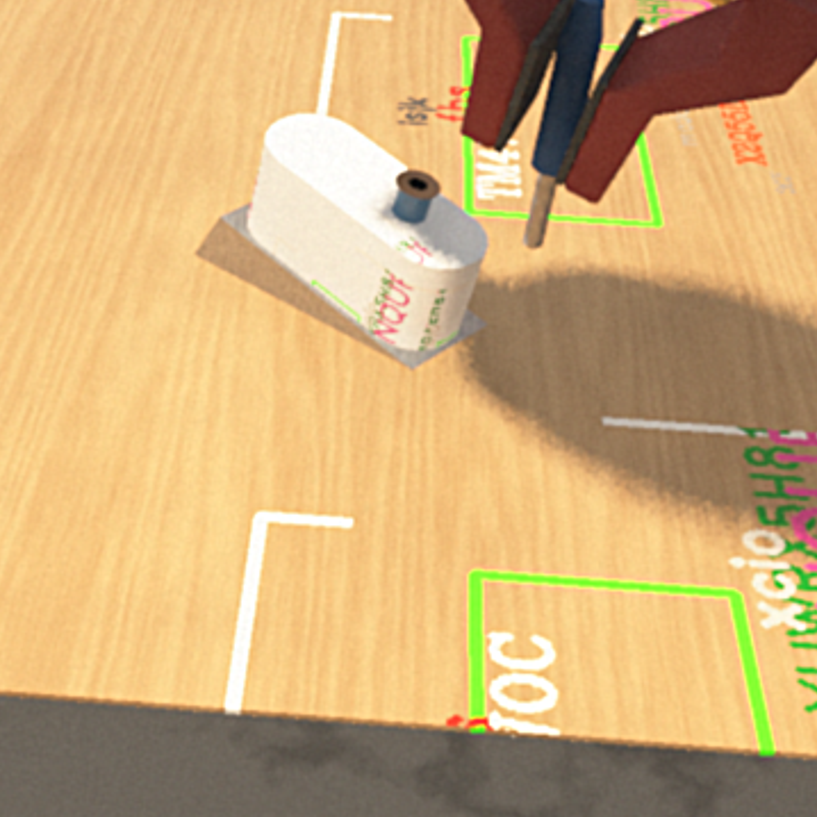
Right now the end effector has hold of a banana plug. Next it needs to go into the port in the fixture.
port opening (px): (417, 184)
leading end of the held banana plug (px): (532, 244)
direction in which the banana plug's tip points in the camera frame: [-0.11, 0.77, 0.63]
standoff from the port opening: 3.8 mm
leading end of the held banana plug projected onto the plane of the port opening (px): (526, 260)
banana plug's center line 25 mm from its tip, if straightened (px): (571, 139)
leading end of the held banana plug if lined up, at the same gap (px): (422, 169)
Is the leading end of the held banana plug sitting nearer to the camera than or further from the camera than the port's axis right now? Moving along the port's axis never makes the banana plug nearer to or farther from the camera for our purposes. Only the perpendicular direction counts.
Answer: nearer
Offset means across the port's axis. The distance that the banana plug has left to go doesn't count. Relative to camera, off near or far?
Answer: Near
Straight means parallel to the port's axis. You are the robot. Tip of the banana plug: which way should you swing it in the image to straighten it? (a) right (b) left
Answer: b
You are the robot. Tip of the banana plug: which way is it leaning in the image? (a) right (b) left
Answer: a
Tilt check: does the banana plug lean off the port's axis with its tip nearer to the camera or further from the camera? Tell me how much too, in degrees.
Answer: 2 deg nearer
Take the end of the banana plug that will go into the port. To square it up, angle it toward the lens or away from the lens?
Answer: Away from the lens
